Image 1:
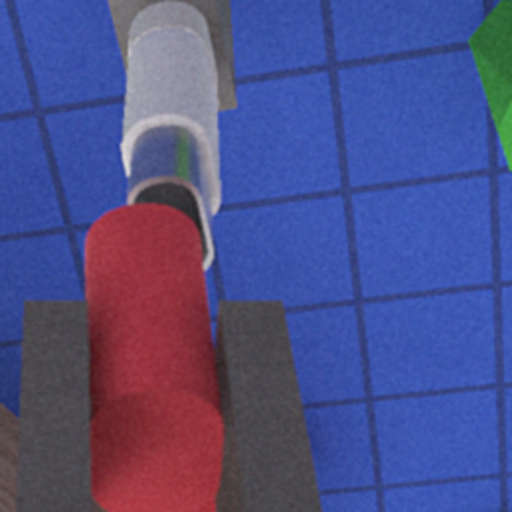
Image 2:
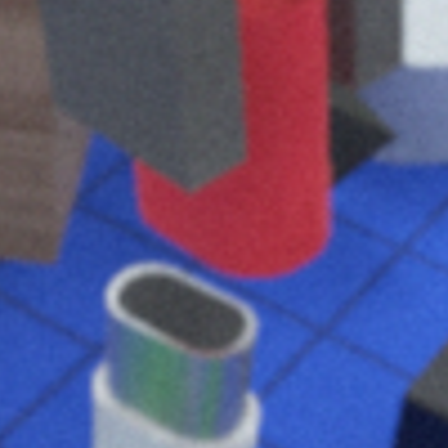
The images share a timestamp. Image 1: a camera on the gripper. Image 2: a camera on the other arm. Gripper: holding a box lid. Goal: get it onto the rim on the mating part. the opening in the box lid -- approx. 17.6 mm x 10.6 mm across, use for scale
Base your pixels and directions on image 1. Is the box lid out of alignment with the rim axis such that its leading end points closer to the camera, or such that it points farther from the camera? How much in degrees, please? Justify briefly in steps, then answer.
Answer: Leading end at [142, 269]
20 mm back along its center line: [150, 391]
If it were straight, that would be at [137, 380]
The difference has a component of 11.7 px farther from the camera
At about 6.98 px/mm, that's 11.7 / 6.98 = 1.7 mm
Its back end leans asin(1.7 / 20) = 5° that way, so its leading end points closer to the camera
Answer: 5 degrees closer
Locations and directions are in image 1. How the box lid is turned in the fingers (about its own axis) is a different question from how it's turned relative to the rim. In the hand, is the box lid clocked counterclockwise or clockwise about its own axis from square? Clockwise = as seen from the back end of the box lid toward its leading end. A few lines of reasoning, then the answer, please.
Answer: Across its leading end, its midline runs from [85, 270] to [199, 267]
Square in the fingers, that would run from [85, 269] to [199, 269]
So it's rolled about 2° counterclockwise
Answer: Counterclockwise
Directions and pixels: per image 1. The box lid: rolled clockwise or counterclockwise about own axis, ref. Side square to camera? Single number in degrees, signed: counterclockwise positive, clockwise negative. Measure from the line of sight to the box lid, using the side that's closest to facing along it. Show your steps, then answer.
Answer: Across its leading end, its midline runs from [85, 270] to [199, 267]
Square to the camera, that would run from [85, 272] to [199, 265]
So it's rolled about 3° clockwise
Answer: -3
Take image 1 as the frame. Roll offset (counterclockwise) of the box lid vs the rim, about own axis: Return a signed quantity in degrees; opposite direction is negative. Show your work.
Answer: Across its leading end, its midline runs from [85, 270] to [199, 267]
Matched to the rim, that would run from [87, 279] to [198, 258]
So it's rolled about 13° clockwise
Answer: -13
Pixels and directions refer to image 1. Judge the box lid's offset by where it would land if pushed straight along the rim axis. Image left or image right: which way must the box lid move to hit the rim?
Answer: Image right
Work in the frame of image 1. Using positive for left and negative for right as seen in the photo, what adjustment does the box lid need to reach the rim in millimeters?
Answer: -3.3 mm
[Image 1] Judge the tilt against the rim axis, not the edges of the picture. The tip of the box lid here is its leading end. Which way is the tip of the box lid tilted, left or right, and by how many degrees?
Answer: Left, 4 degrees
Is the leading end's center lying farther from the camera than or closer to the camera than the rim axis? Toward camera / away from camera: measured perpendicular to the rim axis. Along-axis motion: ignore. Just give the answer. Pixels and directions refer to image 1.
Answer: Closer
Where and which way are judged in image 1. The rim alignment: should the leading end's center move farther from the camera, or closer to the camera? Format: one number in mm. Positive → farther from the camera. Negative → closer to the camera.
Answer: +3.1
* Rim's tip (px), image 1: [170, 229]
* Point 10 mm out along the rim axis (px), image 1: [169, 276]
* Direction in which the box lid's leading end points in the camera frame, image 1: [0.00, -0.65, 0.76]
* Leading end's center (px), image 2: [233, 218]
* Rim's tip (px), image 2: [181, 310]
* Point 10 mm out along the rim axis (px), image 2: [186, 238]
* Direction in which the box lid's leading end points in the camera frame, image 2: [0.09, 0.75, 0.65]
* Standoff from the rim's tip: 12.8 mm
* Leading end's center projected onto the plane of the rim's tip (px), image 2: [224, 312]
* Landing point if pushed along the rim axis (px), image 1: [145, 209]
